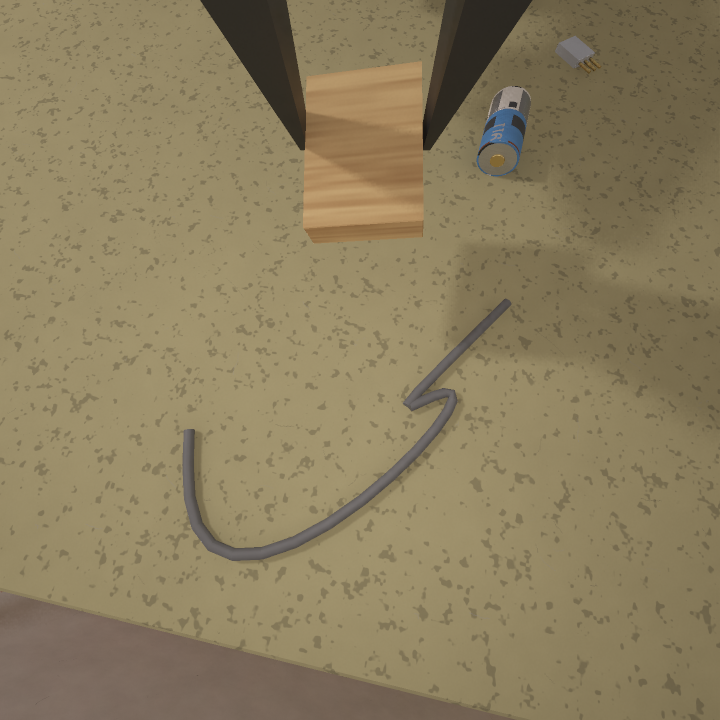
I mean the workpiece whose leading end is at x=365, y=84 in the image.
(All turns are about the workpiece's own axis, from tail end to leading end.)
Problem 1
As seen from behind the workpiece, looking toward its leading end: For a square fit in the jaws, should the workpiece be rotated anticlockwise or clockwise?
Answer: clockwise
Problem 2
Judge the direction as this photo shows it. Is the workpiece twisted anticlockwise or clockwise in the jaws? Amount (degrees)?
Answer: anticlockwise, 8 degrees
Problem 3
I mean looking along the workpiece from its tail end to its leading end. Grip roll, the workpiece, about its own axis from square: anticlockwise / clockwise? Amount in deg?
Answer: anticlockwise, 8 degrees
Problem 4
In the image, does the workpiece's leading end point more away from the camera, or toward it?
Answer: away
